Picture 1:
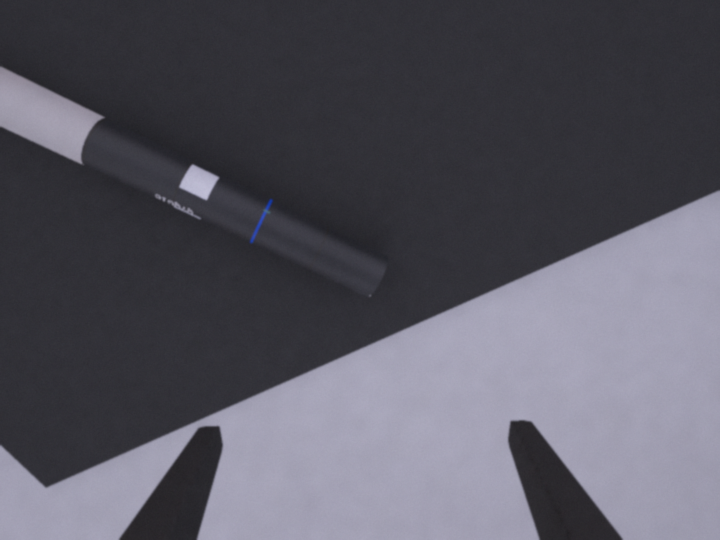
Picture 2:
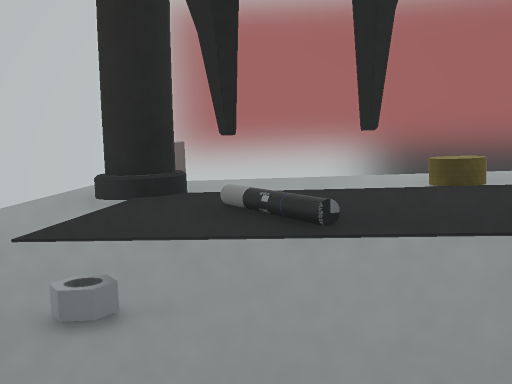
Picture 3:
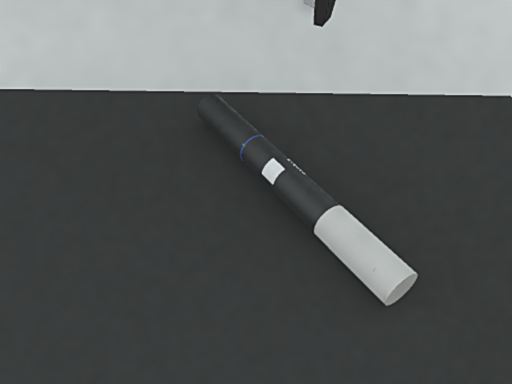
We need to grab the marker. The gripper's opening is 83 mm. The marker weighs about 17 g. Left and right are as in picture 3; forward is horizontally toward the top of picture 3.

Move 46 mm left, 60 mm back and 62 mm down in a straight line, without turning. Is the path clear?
No.
